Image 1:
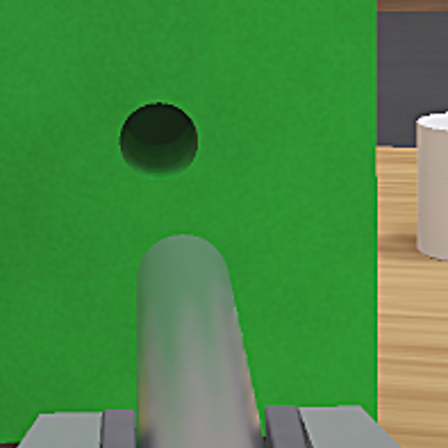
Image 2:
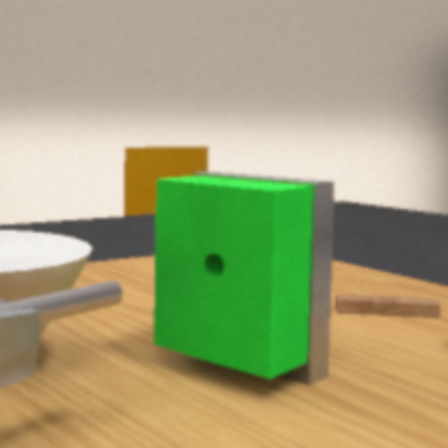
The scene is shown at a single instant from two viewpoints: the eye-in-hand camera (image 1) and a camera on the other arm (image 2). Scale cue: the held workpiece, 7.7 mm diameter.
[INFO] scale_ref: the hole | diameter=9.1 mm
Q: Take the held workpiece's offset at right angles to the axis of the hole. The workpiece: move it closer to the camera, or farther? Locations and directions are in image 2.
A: Farther
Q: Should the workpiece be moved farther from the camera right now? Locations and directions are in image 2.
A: Yes
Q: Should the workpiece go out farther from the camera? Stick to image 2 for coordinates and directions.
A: Yes
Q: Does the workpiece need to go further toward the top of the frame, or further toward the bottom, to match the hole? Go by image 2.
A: Further toward the top
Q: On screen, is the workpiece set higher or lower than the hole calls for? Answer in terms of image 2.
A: lower
